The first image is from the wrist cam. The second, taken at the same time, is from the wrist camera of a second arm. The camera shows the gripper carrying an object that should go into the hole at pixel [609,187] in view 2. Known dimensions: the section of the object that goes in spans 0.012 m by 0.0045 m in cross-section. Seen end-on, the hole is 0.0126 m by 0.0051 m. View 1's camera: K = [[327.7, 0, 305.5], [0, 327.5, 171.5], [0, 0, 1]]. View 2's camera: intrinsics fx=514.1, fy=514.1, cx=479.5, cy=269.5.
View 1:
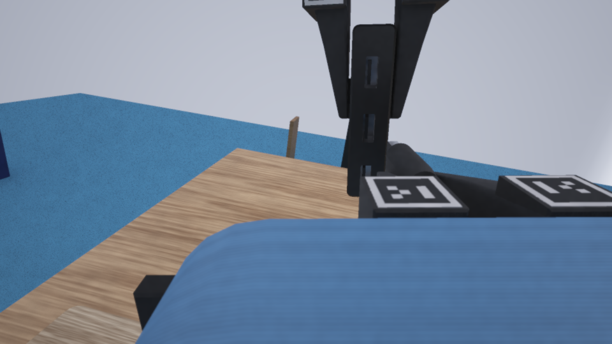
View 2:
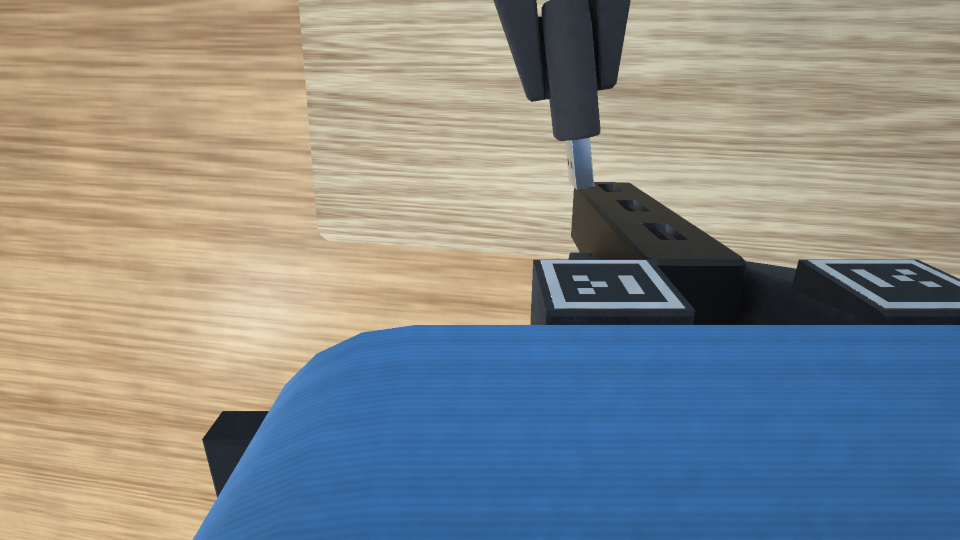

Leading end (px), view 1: (391, 154)
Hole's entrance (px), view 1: (365, 178)
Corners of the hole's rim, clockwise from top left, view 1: (360, 165), (372, 165), (370, 191), (359, 190)
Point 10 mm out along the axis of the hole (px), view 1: (365, 186)
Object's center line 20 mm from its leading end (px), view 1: (403, 170)
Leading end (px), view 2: (581, 184)
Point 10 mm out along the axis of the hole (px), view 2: (613, 150)
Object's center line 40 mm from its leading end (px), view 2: (564, 10)
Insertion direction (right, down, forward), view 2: [0.00, 0.94, 0.33]
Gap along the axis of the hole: 3.0 mm
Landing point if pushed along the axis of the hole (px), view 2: (580, 196)
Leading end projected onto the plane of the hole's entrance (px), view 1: (390, 152)
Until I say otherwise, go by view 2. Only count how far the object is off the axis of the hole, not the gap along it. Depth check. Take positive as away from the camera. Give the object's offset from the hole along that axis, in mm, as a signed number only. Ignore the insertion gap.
-14.6
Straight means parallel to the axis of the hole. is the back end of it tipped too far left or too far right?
left
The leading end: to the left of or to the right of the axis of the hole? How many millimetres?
Left, 7.4 mm
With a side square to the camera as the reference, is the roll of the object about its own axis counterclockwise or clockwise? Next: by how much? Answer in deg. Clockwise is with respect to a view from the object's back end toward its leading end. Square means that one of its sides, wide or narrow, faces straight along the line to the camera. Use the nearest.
Counterclockwise, 8°
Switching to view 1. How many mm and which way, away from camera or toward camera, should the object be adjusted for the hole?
11.1 mm away from the camera.
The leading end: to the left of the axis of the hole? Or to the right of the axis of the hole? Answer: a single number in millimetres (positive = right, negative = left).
12.1
